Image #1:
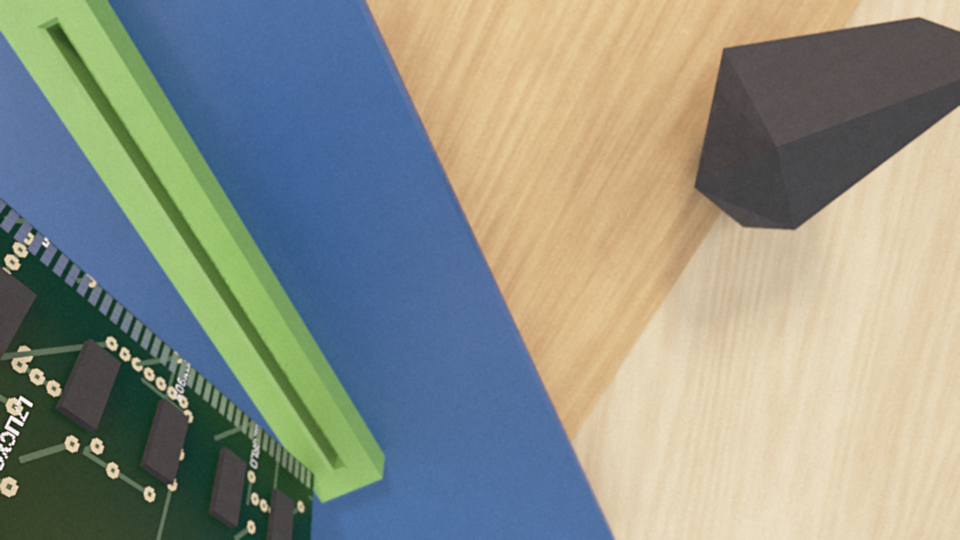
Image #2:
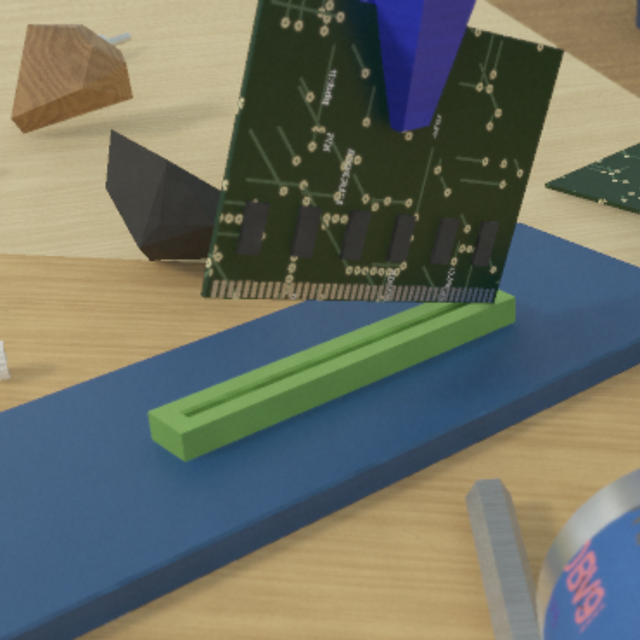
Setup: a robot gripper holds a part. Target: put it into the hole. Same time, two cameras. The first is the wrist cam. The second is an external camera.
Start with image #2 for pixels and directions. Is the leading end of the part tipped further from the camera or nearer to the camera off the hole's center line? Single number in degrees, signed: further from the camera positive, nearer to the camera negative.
-9
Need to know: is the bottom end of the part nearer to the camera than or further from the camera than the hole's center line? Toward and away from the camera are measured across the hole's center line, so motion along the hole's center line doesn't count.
Nearer
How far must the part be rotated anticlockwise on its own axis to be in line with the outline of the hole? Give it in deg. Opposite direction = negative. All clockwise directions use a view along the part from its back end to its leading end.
-1
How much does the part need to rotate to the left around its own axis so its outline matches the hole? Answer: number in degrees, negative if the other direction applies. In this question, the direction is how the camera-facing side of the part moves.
1
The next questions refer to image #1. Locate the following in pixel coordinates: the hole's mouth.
[215, 280]
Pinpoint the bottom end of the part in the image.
[154, 338]
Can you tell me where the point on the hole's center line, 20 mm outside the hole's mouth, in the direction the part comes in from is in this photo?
[170, 333]
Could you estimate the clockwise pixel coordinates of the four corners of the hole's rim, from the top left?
[49, 39], [62, 32], [340, 462], [329, 466]
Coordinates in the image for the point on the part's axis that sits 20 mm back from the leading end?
[117, 450]
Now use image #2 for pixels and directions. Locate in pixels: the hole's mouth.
[345, 349]
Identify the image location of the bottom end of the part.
[362, 300]
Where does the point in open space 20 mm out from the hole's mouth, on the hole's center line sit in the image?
[340, 271]
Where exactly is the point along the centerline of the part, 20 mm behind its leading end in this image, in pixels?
[383, 215]
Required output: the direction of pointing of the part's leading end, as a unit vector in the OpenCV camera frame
[-0.26, 0.90, 0.36]
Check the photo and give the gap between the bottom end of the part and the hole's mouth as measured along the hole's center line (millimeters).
14.3 mm
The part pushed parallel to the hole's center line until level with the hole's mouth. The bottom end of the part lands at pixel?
[365, 356]
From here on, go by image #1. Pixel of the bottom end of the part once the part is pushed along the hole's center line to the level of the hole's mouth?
[188, 299]
